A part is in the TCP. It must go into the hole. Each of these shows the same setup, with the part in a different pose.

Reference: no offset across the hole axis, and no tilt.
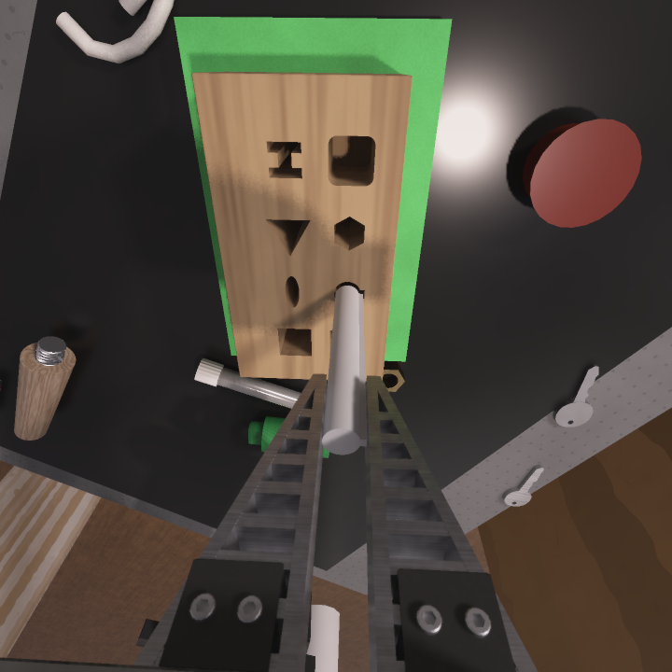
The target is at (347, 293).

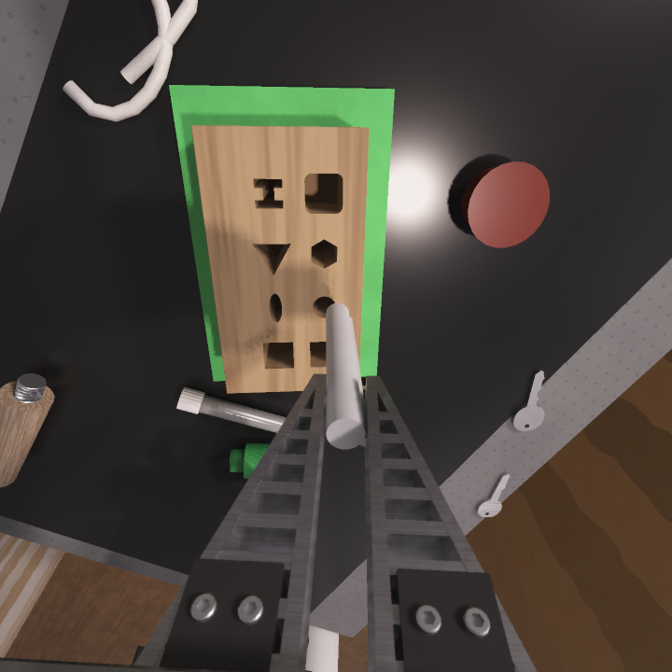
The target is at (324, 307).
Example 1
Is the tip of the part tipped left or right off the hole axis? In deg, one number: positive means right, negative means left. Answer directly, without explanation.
3

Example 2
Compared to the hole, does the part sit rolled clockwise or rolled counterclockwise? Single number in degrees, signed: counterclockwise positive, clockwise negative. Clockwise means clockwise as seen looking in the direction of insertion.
-29

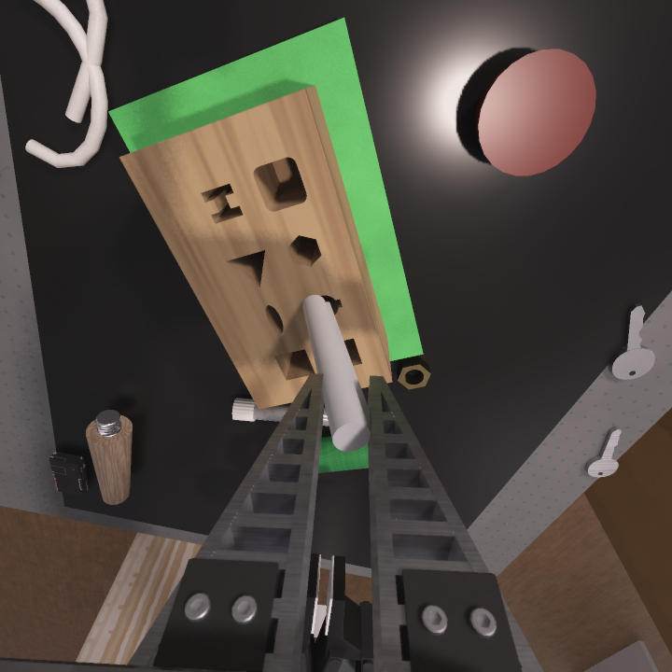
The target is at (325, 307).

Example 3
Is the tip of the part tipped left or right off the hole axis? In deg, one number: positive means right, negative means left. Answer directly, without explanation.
-12

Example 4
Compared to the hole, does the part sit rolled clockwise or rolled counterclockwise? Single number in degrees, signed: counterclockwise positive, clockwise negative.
-18

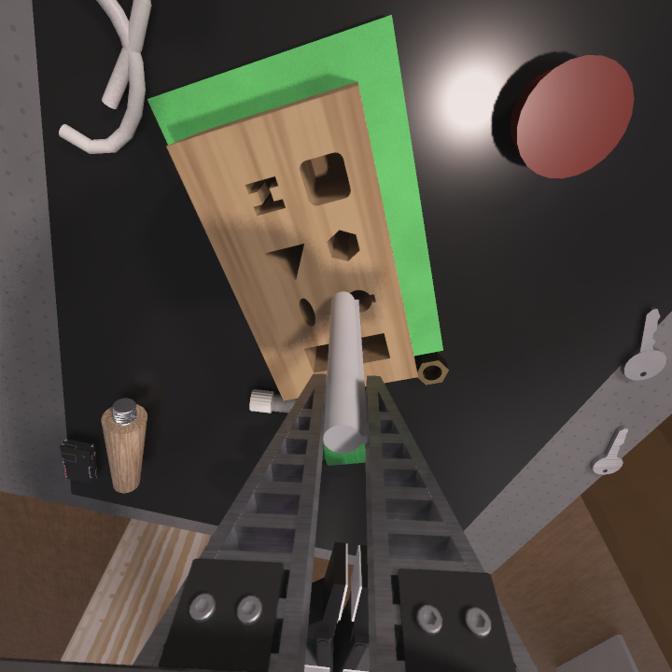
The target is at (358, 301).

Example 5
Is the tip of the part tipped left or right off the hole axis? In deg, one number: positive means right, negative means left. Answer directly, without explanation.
-1

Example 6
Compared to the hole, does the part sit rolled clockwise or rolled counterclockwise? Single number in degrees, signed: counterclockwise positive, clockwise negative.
-16

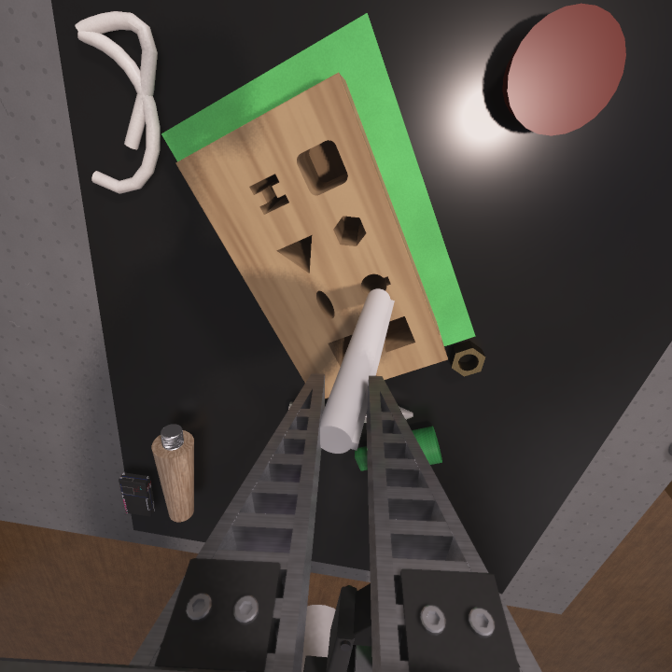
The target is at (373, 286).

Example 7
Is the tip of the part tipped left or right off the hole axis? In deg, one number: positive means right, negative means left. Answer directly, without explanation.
9

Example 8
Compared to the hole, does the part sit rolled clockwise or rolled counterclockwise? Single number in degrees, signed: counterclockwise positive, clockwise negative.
-34

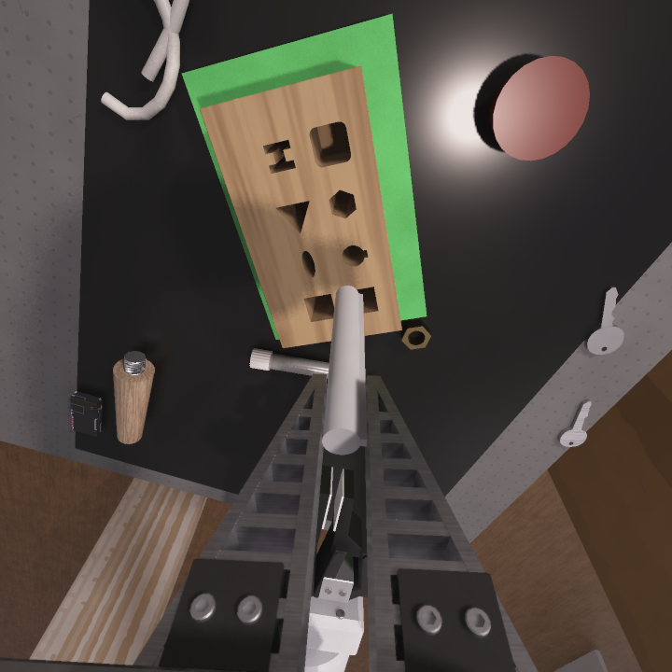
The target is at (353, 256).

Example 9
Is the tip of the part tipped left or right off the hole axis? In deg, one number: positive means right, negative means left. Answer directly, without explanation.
-1

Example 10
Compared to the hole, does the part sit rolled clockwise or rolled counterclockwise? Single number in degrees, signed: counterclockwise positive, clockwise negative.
-13

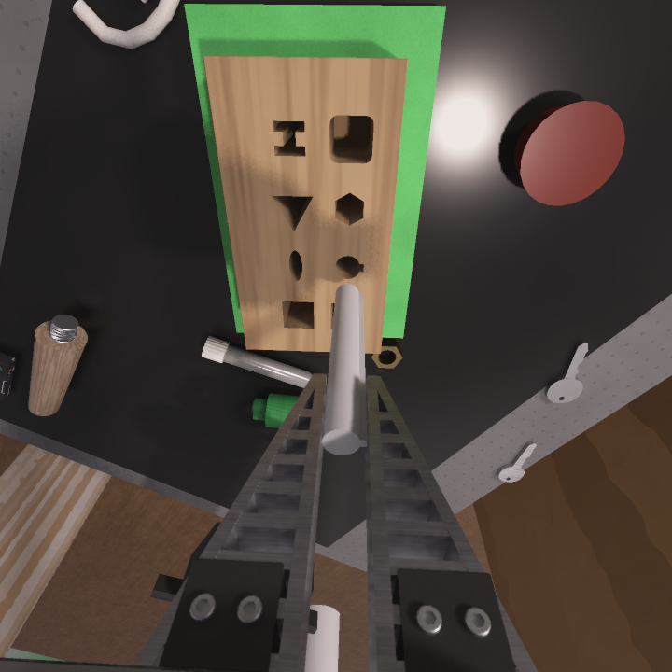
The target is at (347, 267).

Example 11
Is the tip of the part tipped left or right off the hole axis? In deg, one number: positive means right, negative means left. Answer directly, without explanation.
0

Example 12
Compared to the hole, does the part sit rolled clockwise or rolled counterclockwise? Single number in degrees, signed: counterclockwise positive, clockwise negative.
0

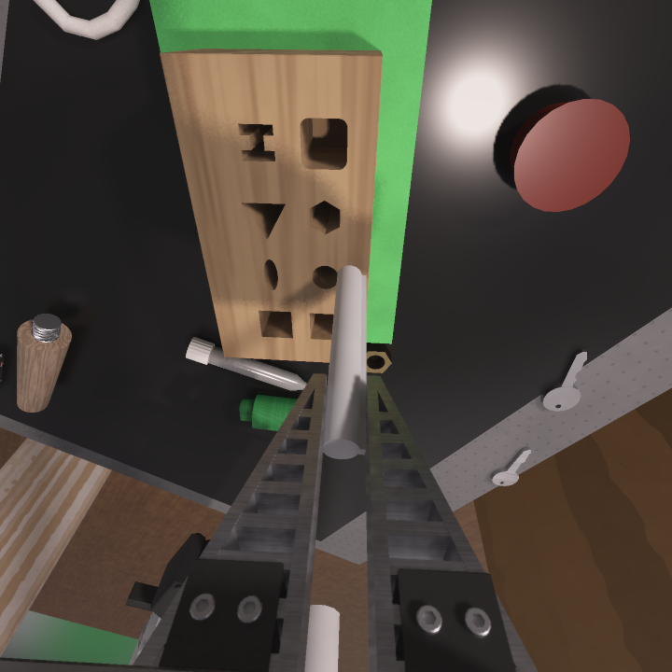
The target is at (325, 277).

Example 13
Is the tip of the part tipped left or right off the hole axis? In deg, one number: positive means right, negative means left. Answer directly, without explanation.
-2

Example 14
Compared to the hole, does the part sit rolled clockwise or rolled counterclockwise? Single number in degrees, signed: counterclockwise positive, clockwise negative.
-7
